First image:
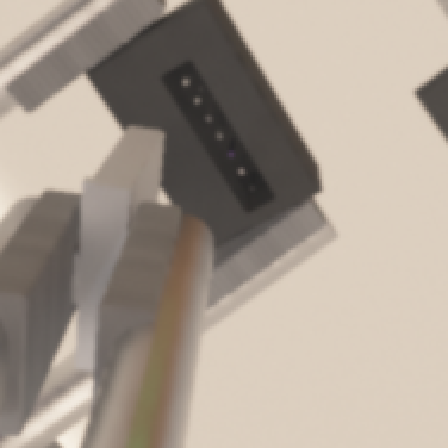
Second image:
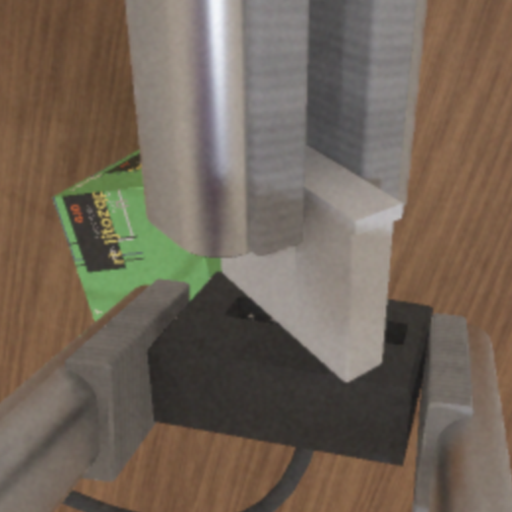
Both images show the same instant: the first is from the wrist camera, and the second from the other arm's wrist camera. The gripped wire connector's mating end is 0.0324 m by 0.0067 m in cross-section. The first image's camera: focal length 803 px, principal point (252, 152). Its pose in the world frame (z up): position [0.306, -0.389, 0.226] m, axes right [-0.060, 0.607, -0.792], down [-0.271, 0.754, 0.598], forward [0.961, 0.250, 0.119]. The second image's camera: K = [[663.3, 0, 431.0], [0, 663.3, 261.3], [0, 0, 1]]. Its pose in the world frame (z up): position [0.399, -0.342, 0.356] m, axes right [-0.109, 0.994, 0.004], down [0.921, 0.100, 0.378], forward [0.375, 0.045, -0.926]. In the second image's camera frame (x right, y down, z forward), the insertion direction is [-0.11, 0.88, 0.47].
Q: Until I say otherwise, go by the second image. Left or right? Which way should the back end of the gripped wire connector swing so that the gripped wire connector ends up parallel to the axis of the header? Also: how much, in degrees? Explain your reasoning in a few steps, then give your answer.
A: Leading end at (296, 314)
10 mm back along its center line: (295, 260)
If it were straight, that would be at (297, 256)
The difference has a component of 1.4 px left
At about 7.11 px/mm, that's 1.4 / 7.11 = 0.2 mm
Its back end leans asin(0.2 / 10) = 1° that way, so its leading end points right
=> 1° right

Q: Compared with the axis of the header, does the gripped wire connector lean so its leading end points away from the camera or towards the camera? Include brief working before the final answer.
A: If it were straight, the gripped wire connector would be seen about 57° from end-on
It's seen about 51° from end-on
Its back end leans 57 - 51 = 6° towards the camera, so its leading end points away from the camera
=> away

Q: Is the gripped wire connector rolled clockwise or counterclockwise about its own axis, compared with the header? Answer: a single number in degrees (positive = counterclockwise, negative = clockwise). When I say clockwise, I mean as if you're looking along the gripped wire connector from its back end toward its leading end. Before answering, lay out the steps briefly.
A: Across its leading end, its midline runs from (277, 323) to (314, 306)
Matched to the header, that would run from (289, 328) to (303, 301)
So it's rolled about 37° clockwise
=> -37

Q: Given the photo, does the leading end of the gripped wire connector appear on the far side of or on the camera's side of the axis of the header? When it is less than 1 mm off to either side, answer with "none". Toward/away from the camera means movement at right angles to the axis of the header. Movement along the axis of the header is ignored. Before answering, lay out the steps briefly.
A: The second image: leading end at (296, 314), header at (317, 320)
The first image: leading end at (140, 208), header at (219, 139)
Let g be the gap along the axis, d the offset away from the second image's camera, and s the offset to the right in the second image
s ≈ -3.5 mm
In the second image it looks 0.7 mm out along the axis: 0.83 g + 0.56 d + 0.01 s = 0.7
In the first image it looks 15.5 mm out along the axis: 0.32 g - 0.8 d + 0.5 s = 15.5
Solving: g = 12.2 mm, d = -16.7 mm
=> camera's side
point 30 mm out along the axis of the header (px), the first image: (207, 198)
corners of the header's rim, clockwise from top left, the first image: (159, 76), (190, 58), (276, 198), (246, 214)
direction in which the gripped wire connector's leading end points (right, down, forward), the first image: [0.10, -0.38, 0.92]
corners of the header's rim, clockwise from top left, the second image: (238, 295), (409, 324), (402, 345), (223, 315)
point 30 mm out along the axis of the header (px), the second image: (323, 164)
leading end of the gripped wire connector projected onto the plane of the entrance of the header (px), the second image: (295, 378)
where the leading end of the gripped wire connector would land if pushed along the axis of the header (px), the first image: (149, 184)
